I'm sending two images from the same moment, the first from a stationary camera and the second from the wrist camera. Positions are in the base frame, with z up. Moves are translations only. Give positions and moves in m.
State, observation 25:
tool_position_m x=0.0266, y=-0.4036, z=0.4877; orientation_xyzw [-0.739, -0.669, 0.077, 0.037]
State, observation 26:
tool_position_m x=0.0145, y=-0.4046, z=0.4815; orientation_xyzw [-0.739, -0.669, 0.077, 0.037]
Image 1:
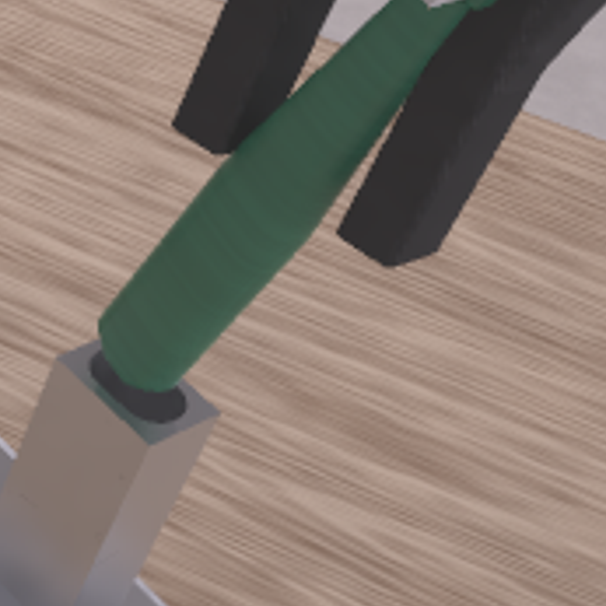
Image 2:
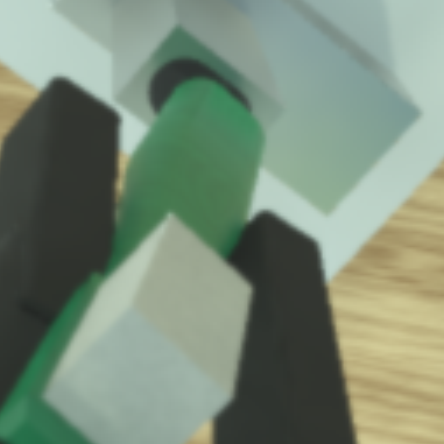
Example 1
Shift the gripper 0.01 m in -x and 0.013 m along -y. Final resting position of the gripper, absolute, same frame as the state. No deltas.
x=0.0045, y=-0.4176, z=0.4815

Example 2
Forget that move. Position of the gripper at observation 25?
x=0.0266, y=-0.4036, z=0.4877
